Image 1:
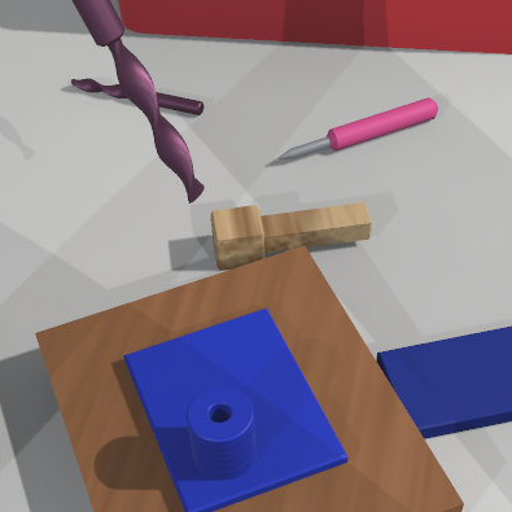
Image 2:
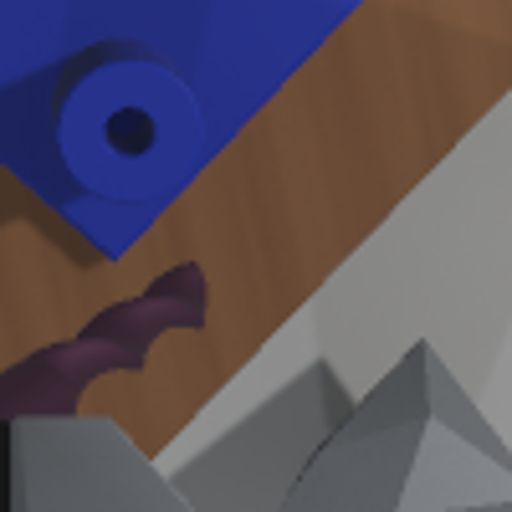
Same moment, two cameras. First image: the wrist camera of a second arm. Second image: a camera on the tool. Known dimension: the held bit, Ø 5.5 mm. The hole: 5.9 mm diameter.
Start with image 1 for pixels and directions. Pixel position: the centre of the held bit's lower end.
[196, 194]
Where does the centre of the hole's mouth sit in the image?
[219, 412]
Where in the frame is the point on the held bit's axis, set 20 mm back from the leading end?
[146, 102]
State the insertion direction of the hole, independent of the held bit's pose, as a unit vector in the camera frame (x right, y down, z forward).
[0.08, 0.58, 0.81]
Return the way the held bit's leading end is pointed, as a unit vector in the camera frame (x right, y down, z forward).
[0.43, 0.68, 0.59]
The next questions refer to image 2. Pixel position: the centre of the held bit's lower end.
[193, 293]
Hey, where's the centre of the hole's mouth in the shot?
[129, 132]
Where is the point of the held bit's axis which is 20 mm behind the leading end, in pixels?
[104, 352]
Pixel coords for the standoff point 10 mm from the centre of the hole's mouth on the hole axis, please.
[134, 148]
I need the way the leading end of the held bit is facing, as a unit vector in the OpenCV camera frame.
[0.41, -0.14, 0.90]
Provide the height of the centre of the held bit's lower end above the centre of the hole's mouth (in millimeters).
73.9
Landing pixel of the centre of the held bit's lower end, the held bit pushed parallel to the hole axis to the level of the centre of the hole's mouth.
[136, 133]
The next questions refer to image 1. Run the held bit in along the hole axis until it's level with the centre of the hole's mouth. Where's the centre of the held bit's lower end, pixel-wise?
[222, 413]
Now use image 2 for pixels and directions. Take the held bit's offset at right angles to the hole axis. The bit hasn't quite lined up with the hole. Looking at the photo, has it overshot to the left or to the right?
It has overshot to the right.
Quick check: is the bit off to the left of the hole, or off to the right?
It's off to the right.
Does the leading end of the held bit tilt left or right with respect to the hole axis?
Right
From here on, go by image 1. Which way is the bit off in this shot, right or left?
It's off to the right.
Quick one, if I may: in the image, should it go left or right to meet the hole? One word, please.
left
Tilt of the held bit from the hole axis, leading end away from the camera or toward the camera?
Toward
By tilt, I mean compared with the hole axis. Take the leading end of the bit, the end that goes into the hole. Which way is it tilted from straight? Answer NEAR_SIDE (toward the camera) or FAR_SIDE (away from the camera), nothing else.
NEAR_SIDE
